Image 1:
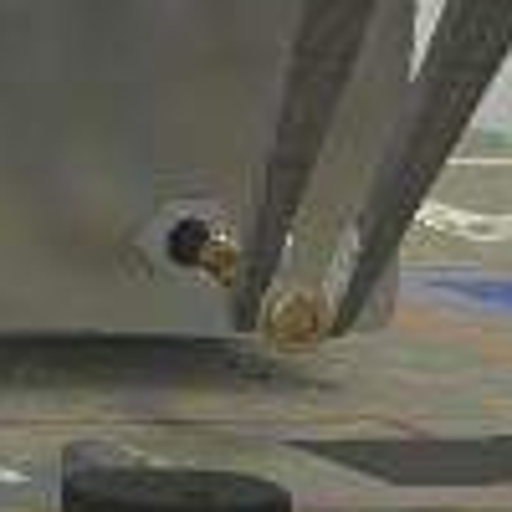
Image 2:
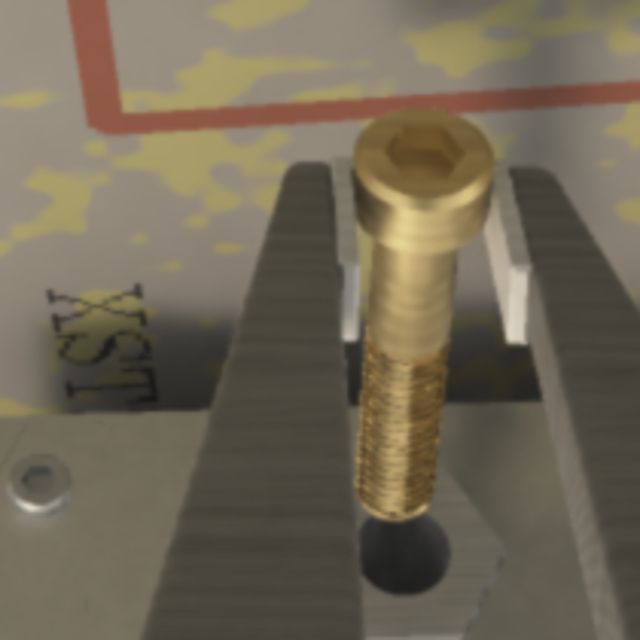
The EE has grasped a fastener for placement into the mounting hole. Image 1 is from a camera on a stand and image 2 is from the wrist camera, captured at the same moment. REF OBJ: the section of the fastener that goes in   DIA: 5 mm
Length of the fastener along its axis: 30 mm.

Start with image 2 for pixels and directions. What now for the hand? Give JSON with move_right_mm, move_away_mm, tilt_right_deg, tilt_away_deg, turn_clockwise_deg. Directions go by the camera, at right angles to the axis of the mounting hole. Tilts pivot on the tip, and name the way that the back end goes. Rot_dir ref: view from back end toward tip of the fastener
{"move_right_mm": 1.1, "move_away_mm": -0.2, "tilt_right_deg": 2, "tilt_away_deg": -8, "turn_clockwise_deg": 0}
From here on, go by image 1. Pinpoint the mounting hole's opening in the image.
[189, 243]
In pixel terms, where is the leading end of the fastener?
[217, 254]
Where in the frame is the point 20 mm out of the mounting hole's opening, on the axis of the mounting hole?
[245, 264]
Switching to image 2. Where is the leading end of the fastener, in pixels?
[394, 489]
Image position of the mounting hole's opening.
[402, 551]
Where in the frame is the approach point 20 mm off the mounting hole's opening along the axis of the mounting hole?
[425, 394]
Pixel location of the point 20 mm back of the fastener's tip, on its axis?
[413, 278]
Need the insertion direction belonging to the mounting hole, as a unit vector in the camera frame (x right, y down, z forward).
[-0.01, 0.65, 0.76]
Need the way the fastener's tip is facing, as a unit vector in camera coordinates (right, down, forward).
[-0.01, 0.76, 0.66]
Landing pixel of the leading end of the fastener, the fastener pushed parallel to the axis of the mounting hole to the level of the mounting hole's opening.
[386, 545]
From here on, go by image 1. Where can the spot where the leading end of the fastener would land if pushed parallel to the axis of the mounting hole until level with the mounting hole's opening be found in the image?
[196, 246]
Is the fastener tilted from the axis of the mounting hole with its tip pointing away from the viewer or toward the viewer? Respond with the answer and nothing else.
toward
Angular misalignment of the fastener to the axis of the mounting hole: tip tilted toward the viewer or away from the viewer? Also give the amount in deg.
2.7 degrees toward
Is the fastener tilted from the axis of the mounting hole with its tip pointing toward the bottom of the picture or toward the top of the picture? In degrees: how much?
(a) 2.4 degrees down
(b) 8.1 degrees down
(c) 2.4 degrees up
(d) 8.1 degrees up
d
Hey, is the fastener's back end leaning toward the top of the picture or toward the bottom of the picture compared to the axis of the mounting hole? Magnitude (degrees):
8.1 degrees down
